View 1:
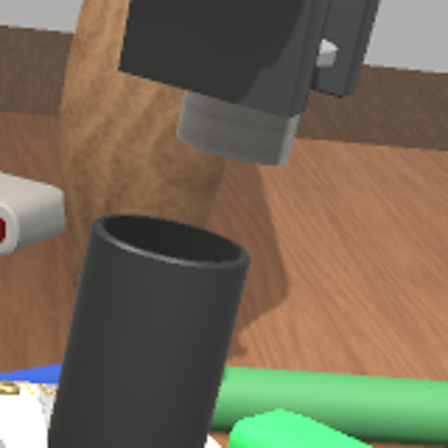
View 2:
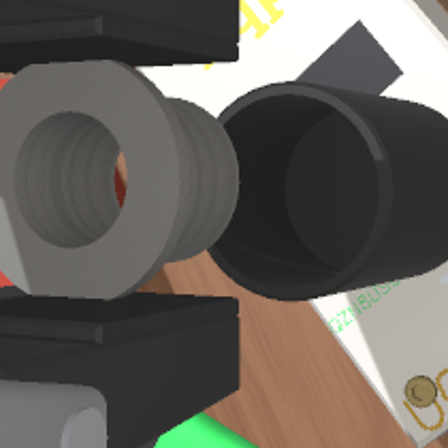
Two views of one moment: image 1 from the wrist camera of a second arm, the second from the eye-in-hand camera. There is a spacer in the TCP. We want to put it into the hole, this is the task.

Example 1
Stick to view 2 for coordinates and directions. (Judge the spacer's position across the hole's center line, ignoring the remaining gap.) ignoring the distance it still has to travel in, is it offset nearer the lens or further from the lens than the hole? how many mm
further from the lens, 5.9 mm
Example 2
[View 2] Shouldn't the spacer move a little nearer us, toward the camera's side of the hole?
Yes
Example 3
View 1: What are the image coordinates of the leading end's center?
(232, 148)
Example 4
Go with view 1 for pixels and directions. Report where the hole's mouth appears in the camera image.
(171, 238)
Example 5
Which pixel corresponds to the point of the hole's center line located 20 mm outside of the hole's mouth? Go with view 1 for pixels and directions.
(203, 99)
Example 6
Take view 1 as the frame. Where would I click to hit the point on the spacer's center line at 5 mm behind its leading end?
(240, 112)
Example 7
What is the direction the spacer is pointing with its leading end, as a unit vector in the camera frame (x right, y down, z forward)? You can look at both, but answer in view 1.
[-0.21, 0.92, 0.32]
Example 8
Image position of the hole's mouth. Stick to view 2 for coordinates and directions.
(285, 191)
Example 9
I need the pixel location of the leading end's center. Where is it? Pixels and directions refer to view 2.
(165, 179)
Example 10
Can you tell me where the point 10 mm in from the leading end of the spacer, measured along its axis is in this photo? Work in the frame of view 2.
(109, 179)
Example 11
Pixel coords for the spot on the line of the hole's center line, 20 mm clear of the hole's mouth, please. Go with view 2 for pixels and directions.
(194, 193)
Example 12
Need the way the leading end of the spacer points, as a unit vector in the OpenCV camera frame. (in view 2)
[0.50, 0.00, 0.86]
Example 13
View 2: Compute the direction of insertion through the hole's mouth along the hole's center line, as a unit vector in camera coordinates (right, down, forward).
[0.50, 0.00, 0.86]
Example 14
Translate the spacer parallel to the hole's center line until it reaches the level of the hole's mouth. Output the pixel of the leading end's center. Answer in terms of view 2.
(234, 179)
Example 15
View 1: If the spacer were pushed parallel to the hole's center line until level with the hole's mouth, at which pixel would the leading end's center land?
(207, 251)
